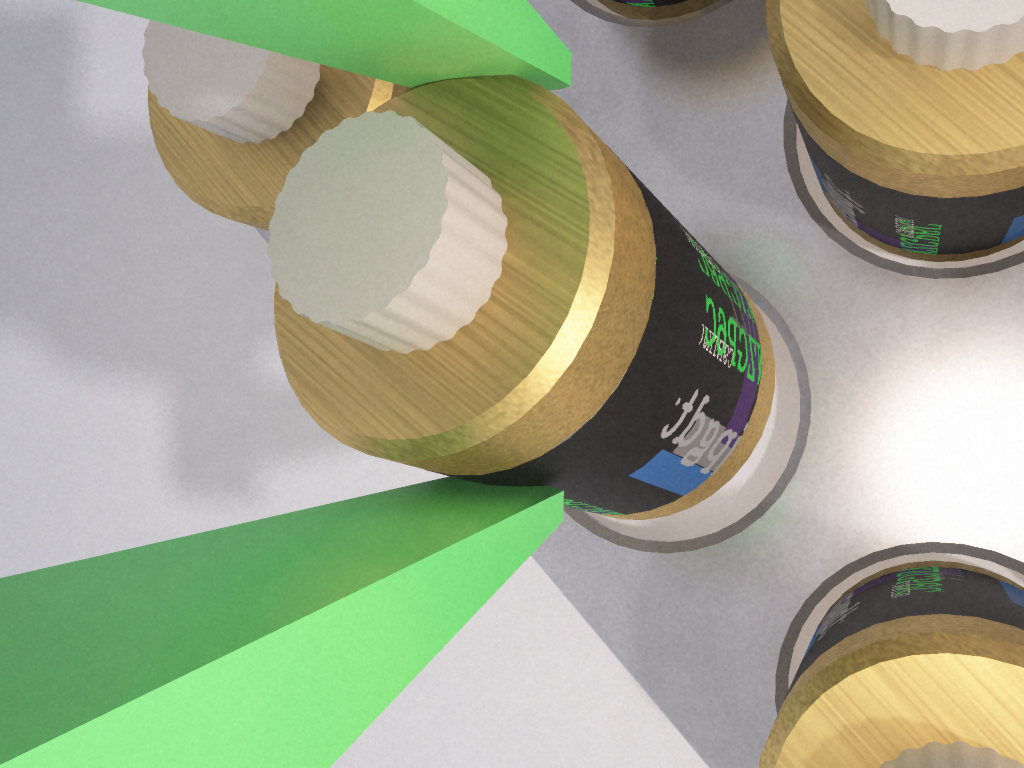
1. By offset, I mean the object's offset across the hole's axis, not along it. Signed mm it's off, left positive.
-1 mm

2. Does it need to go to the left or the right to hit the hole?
left

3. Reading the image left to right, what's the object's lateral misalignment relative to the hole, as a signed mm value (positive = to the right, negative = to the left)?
+1 mm

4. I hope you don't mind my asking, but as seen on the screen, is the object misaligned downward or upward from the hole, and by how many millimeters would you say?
Upward, 3 mm

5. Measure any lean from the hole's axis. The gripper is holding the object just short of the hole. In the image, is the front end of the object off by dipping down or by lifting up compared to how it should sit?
down

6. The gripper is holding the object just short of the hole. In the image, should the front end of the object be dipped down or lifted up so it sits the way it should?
up

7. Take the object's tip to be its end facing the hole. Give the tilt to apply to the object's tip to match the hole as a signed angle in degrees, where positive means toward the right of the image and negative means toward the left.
-7°

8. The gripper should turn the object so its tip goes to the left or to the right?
So the tip goes to the left.
